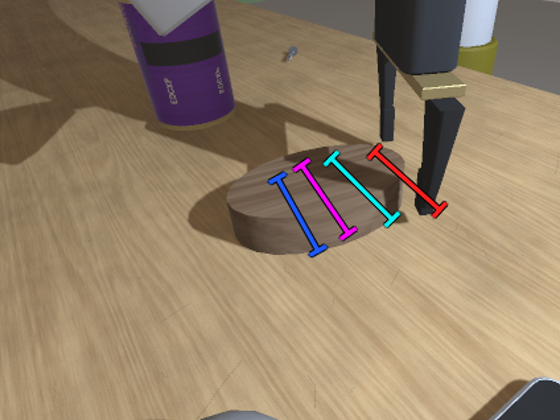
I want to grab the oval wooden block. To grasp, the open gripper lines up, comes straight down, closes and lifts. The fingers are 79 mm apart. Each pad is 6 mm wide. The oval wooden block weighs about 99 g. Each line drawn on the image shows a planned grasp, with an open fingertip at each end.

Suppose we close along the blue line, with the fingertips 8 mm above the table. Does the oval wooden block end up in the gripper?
Yes.
